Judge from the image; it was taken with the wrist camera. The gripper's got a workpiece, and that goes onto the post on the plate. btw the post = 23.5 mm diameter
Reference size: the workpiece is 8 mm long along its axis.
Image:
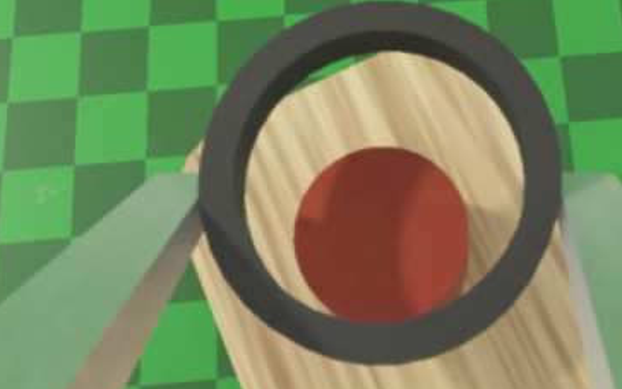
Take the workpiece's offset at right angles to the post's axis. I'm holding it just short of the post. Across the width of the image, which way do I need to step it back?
To the left.

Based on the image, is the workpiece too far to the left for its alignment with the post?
No

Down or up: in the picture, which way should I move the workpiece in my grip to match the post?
down

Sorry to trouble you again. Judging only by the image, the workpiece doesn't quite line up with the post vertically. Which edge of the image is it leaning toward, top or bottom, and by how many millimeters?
Top, 3 mm

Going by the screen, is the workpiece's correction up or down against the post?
The correction is down on the screen.
